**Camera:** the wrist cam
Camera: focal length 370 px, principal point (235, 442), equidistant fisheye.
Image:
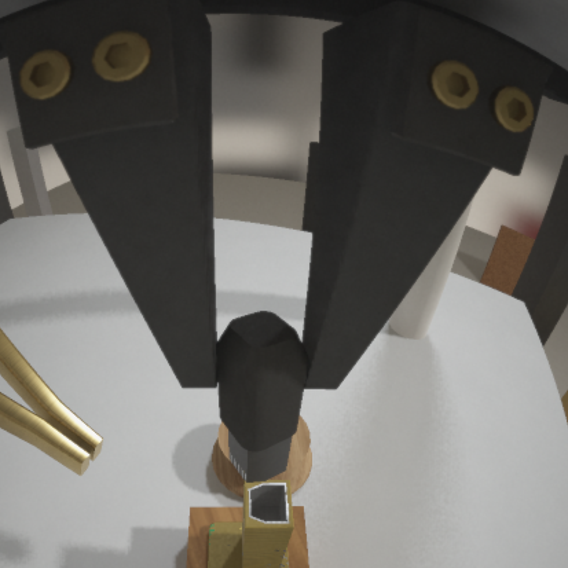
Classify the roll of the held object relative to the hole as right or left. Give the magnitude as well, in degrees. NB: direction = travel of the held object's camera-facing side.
30° right
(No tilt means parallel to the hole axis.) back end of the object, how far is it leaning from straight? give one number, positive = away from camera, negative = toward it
+3°
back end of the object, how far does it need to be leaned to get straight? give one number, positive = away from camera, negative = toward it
-3°
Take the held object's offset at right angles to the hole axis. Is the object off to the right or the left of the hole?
It's off to the left.
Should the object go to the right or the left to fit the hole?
It should go to the right.
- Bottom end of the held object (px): (255, 462)
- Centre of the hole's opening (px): (268, 502)
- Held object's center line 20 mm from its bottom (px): (258, 415)
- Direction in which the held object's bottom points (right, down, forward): [0.01, 0.64, 0.77]
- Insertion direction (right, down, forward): [0.00, 0.59, 0.81]
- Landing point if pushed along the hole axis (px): (252, 502)
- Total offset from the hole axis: 5.7 mm
